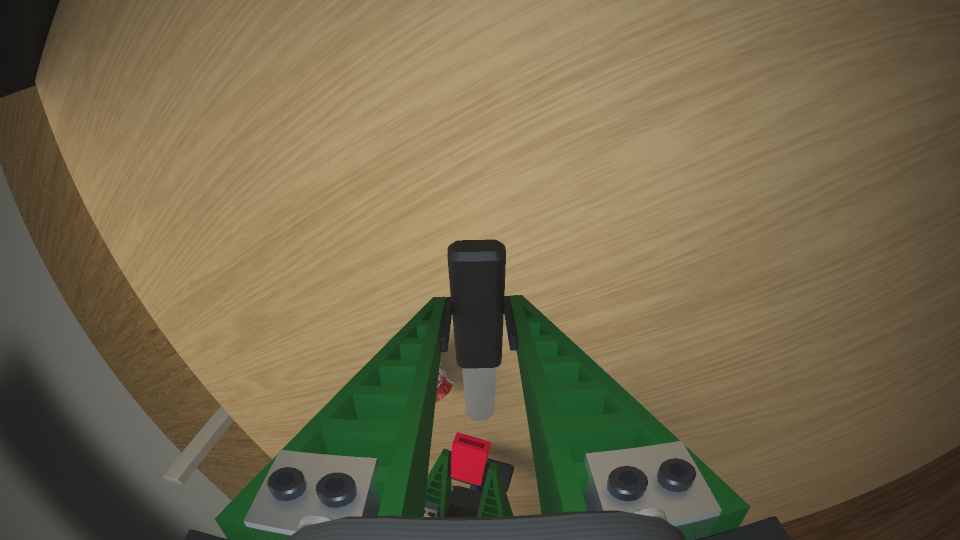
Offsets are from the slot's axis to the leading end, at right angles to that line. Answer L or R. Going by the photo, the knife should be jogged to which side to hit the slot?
L
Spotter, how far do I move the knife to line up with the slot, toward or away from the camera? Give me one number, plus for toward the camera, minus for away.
-3.0 mm
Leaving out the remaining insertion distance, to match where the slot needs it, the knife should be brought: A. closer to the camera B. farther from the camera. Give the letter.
B
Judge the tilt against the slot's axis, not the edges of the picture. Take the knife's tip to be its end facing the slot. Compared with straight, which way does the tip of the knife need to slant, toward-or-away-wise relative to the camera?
Toward the camera
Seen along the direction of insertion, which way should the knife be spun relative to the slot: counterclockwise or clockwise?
It should be spun clockwise.
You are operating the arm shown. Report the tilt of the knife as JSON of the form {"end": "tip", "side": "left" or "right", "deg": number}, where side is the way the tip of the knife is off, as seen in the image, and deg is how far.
{"end": "tip", "side": "right", "deg": 4}
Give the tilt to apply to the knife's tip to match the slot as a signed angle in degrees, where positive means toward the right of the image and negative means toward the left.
-4°
